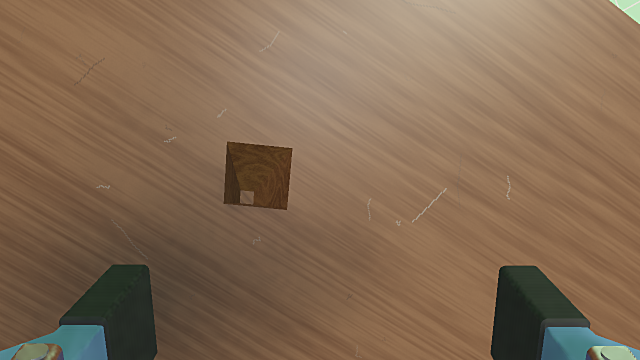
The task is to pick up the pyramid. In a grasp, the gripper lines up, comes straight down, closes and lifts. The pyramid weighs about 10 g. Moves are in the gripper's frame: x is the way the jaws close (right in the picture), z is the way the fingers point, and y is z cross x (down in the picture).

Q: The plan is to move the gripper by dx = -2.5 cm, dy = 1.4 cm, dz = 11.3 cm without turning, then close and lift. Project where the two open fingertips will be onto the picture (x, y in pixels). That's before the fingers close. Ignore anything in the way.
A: (183, 210) and (355, 211)

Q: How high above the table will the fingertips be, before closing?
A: 3.4 cm

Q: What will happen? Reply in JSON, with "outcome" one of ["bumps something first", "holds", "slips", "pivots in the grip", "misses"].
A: {"outcome": "holds"}

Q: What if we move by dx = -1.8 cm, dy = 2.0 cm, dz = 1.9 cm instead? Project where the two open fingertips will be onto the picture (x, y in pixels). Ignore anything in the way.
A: (119, 337) and (400, 338)

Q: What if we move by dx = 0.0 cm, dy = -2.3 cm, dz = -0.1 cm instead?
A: (144, 221) and (504, 222)

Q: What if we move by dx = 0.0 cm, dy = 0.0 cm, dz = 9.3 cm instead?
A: (228, 194) and (419, 195)

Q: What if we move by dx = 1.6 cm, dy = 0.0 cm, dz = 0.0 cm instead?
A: (222, 310) and (562, 312)

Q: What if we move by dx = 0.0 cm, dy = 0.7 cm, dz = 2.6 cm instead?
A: (185, 287) and (462, 287)

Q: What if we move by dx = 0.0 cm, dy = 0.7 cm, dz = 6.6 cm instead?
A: (214, 235) and (432, 236)
